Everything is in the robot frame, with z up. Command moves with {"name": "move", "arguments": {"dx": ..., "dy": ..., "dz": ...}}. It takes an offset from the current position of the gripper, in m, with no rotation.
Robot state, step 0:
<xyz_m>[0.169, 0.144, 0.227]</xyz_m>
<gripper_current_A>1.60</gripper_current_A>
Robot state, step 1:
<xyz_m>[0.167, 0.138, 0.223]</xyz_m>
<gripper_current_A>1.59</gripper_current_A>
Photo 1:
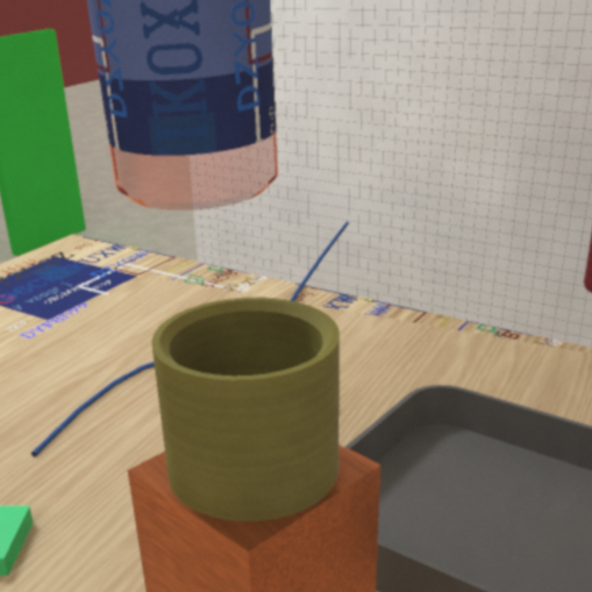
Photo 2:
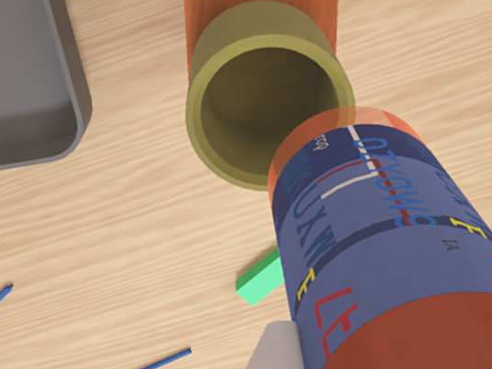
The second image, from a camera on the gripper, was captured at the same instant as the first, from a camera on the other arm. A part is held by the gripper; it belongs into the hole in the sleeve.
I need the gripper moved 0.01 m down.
{"name": "move", "arguments": {"dx": 0.000, "dy": 0.000, "dz": -0.010}}
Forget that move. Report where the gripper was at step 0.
[0.169, 0.144, 0.227]
